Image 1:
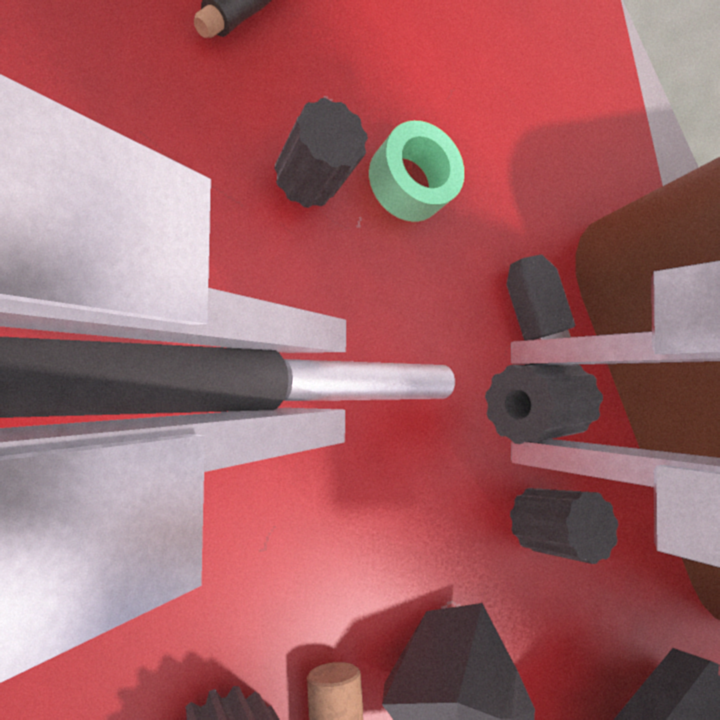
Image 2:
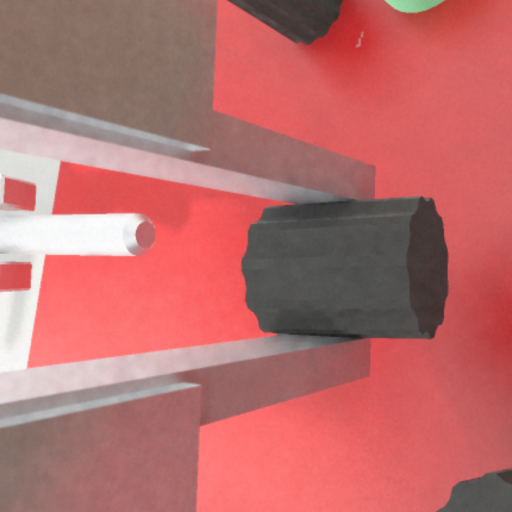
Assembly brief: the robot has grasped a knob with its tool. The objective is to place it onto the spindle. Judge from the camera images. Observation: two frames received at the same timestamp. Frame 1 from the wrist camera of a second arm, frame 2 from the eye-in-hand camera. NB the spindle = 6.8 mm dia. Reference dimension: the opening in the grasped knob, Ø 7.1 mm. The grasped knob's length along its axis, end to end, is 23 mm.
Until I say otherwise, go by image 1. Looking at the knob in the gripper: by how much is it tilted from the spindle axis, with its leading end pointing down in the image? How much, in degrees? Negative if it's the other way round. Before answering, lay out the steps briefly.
Leading end at (517, 404)
20 mm back along its center line: (562, 399)
If it were straight, that would be at (566, 402)
The difference has a component of 3.8 px up in the image
At about 3.9 px/mm, that's 3.8 / 3.9 = 1.0 mm
Its back end leans asin(1.0 / 20) = 3° that way, so its leading end points down in the image
Answer: 3
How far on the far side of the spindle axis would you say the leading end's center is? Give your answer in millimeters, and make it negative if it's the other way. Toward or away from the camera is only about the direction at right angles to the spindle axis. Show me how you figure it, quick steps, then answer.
Image 1: leading end at (517, 404), spindle at (446, 381)
Image 2: leading end at (278, 270), spindle at (145, 234)
Let g be the gap along the axis, d the offset away from image 1's camera, and s the offset downward in image 1
s ≈ 5.0 mm
In image 1 it looks 16.4 mm out along the axis: 0.69 g - 0.72 d + 0.02 s = 16.4
In image 2 it looks 17.7 mm out along the axis: 0.71 g + 0.71 d - 0.07 s = 17.7
Solving: g = 24.5 mm, d = 0.9 mm
Answer: 0.9
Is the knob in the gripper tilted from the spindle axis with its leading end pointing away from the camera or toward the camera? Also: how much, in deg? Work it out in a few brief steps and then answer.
Leading end at (517, 404)
20 mm back along its center line: (562, 399)
If it were straight, that would be at (566, 402)
The difference has a component of 3.8 px away from the camera
At about 3.54 px/mm, that's 3.8 / 3.54 = 1.1 mm
Its back end leans asin(1.1 / 20) = 3° that way, so its leading end points toward the camera
Answer: toward, 3°
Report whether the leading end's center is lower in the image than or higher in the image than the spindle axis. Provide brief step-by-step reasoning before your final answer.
Leading end at (517, 404), spindle at (446, 381)
Gap along the axis ≈ 24.6 mm
Pushed straight on, it lands at (443, 406)
Its miss has a component of 24.6 px down in the image
Scale that way ≈ 4.88 px/mm
Offset = 24.6 / 4.88 = 5.0 mm
Answer: lower
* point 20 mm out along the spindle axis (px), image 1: (508, 382)
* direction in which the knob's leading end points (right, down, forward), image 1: [-0.77, 0.01, -0.64]
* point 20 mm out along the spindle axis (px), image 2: (250, 234)
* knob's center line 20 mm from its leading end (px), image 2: (411, 267)
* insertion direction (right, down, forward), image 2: [-0.92, 0.00, 0.40]
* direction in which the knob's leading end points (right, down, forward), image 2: [-0.94, 0.04, 0.35]
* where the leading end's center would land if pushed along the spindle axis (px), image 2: (148, 267)
